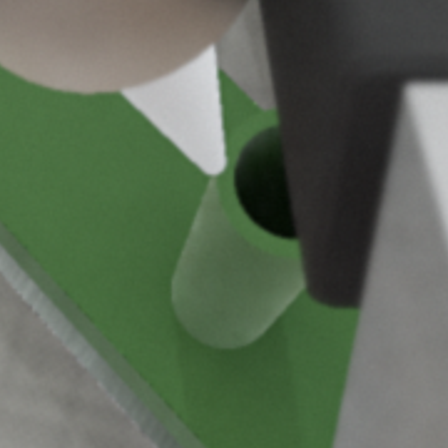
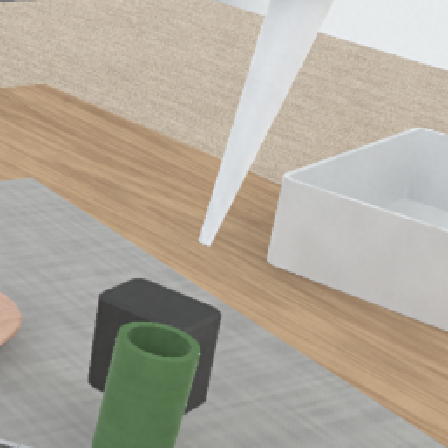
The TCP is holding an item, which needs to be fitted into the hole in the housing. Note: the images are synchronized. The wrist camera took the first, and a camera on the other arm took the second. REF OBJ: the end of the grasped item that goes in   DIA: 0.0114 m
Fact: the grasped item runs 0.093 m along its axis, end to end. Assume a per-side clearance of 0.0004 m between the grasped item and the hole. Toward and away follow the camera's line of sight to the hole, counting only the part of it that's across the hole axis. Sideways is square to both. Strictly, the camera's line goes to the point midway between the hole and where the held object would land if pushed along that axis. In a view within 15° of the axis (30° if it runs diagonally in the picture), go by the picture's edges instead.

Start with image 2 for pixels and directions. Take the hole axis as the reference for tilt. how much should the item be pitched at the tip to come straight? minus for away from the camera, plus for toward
-10°
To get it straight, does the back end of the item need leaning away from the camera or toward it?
Toward the camera
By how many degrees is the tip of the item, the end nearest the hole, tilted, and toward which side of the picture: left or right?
7° to the left
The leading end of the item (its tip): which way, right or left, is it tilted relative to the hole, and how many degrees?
Left, 7°
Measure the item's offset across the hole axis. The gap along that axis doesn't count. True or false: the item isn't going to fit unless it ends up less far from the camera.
True
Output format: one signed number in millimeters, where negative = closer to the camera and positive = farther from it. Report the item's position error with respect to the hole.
9.7
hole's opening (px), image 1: (292, 180)
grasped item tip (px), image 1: (212, 162)
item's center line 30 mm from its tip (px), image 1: (160, 55)
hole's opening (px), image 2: (159, 341)
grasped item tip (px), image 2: (204, 243)
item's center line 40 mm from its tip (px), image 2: (288, 30)
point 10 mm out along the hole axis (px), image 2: (171, 292)
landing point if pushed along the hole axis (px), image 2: (182, 325)
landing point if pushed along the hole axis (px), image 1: (196, 205)
